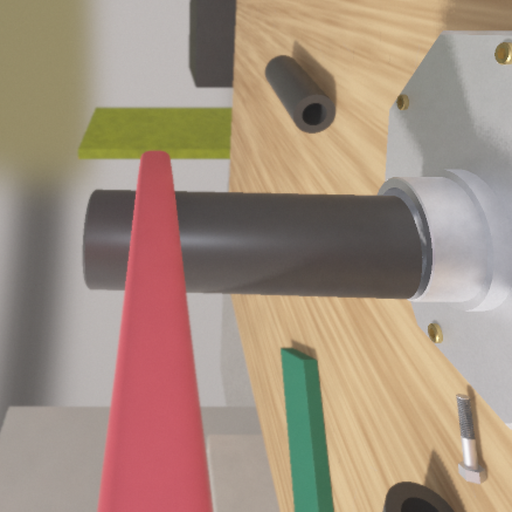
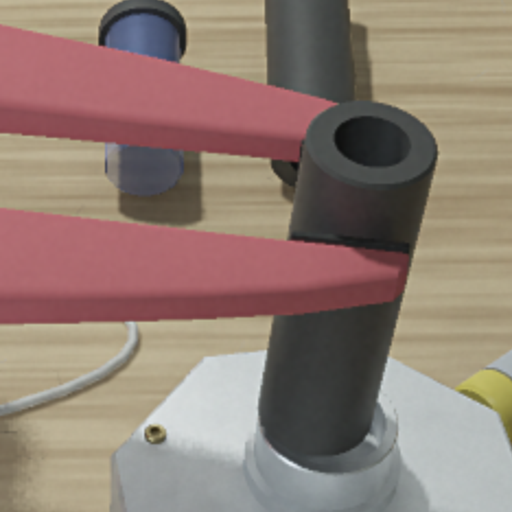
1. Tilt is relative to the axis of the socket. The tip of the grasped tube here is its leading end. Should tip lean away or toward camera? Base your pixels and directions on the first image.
away
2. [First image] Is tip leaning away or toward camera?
toward
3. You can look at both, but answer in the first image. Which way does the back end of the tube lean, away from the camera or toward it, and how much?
Away from the camera, 2.3 degrees.
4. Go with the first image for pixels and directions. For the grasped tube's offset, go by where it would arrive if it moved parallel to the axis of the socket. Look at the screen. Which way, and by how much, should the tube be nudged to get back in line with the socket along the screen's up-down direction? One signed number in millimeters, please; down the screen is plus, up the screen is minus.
-2.1 mm
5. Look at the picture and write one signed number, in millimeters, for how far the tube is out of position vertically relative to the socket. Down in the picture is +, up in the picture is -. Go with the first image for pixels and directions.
+2.1 mm
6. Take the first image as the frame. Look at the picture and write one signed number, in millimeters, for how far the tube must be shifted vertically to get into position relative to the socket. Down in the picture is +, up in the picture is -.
-2.1 mm
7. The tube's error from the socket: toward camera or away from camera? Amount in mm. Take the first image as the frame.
Toward camera, 2.2 mm.
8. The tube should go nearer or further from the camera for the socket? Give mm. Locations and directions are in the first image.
Further, 2.2 mm.
